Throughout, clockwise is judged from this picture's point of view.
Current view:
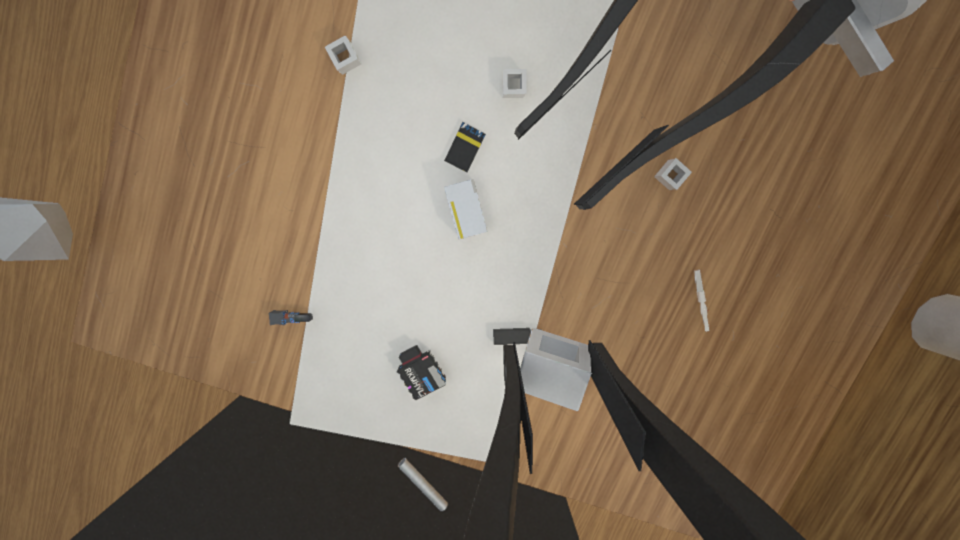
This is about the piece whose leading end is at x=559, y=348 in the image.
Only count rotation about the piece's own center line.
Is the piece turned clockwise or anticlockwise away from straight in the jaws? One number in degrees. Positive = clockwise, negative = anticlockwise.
15
